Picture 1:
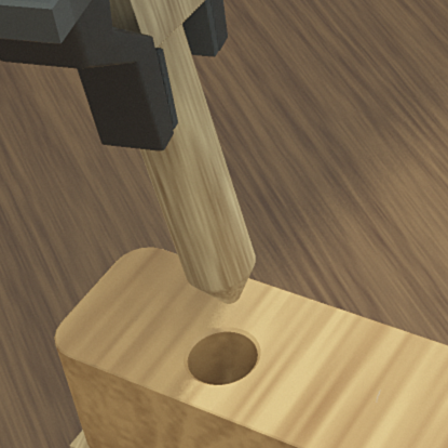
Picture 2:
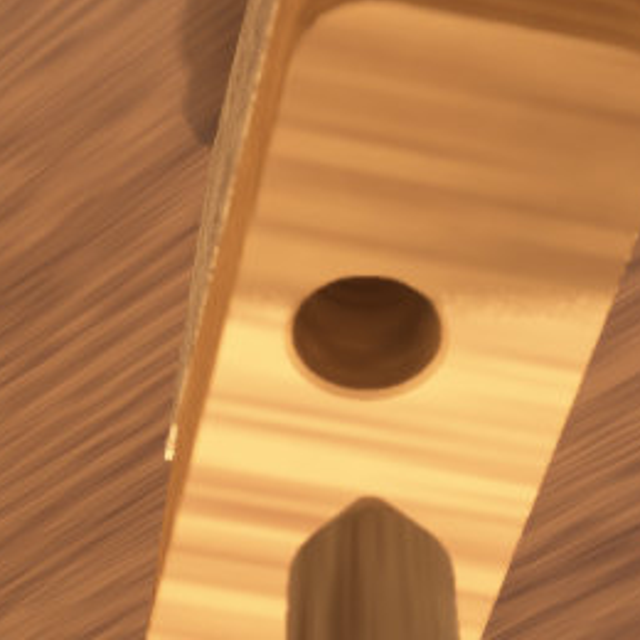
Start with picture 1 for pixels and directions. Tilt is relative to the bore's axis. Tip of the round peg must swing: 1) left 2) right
1
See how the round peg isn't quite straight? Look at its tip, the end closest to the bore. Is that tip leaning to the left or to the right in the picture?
Right
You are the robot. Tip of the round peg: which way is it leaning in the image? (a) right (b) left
a
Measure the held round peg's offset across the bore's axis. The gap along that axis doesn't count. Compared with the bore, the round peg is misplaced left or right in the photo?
Right
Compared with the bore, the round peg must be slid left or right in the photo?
Left
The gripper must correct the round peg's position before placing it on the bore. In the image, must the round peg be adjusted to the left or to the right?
To the left
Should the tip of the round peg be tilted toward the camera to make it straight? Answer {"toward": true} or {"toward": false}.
{"toward": false}
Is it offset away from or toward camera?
Toward
